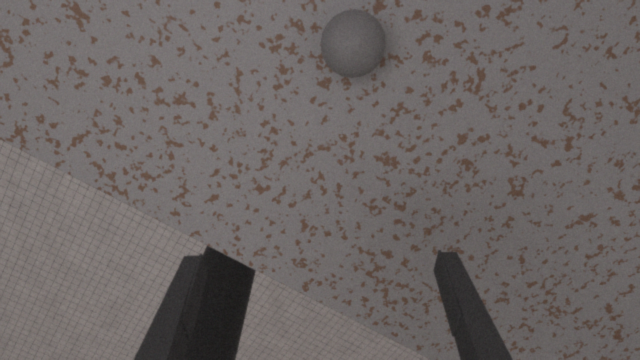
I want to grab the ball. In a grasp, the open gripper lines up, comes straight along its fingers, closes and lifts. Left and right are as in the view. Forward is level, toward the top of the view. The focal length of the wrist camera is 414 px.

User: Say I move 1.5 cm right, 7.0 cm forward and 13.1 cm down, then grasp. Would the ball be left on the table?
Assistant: No.

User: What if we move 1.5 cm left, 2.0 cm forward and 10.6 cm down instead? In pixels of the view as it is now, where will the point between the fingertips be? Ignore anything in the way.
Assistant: (293, 130)

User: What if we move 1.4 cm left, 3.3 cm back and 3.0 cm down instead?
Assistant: (291, 284)
